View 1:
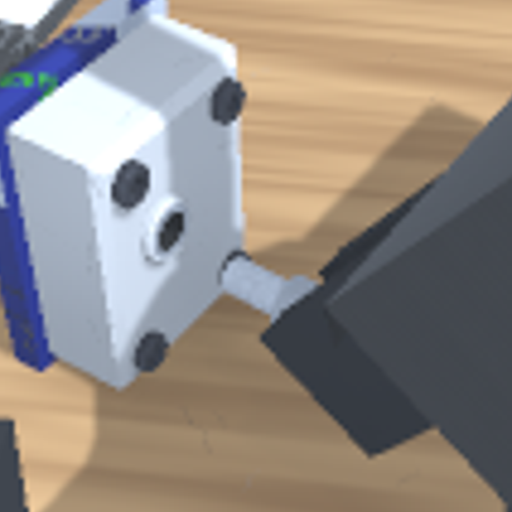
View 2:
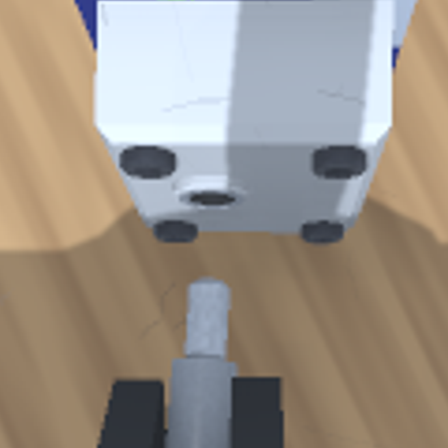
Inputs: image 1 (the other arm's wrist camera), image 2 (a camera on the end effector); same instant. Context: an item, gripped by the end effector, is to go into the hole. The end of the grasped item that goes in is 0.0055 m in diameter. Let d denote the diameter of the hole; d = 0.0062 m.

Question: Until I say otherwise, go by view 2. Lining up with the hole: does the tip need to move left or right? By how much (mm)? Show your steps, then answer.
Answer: Tip at [209, 281], hole at [211, 199]
Gap along the axis ≈ 10.6 mm
Pushed straight in, it lands at [211, 204]
Its miss has a component of 0.3 px left
Scale that way ≈ 7.45 px/mm
Offset = 0.3 / 7.45 = 0.0 mm
Answer: 0.0 mm
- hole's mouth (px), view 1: [171, 230]
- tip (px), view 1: [229, 272]
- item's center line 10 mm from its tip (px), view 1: [283, 300]
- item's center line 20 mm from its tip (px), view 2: [200, 429]
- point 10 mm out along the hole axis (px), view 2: [210, 273]
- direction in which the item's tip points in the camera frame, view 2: [0.06, -1.00, 0.07]
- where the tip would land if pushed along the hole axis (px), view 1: [172, 244]
